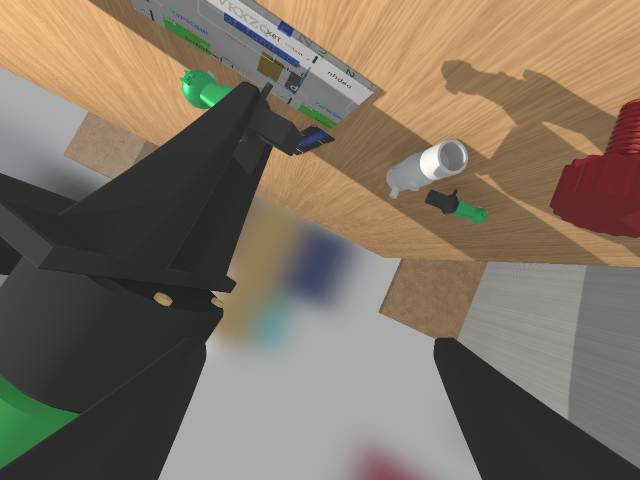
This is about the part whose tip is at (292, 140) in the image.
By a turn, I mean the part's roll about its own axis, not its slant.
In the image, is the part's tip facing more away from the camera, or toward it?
Toward
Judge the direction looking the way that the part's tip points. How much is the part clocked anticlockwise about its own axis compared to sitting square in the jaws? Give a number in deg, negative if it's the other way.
-7
